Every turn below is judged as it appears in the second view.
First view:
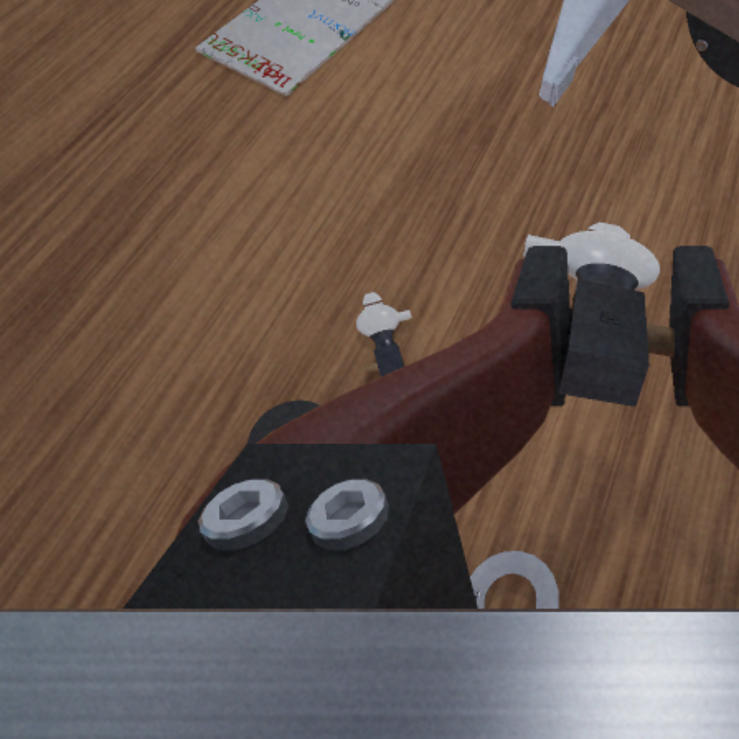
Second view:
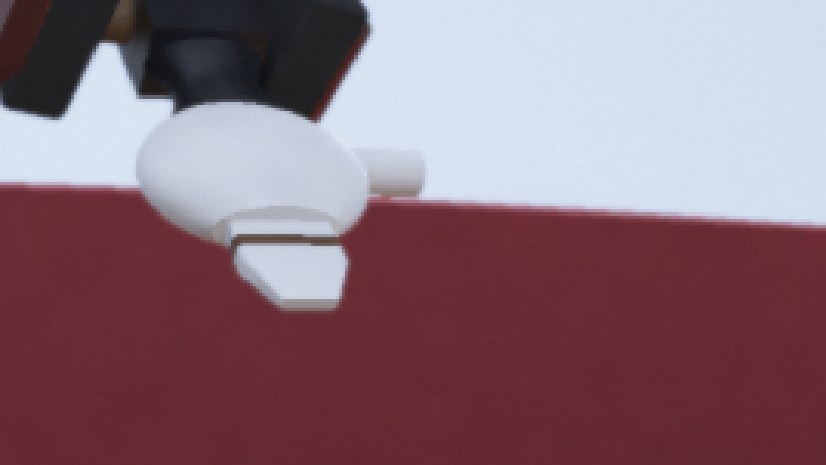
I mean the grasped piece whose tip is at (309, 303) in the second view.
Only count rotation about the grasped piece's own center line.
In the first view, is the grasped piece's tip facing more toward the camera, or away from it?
away
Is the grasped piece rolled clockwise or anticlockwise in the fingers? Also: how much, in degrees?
13.0 degrees anticlockwise
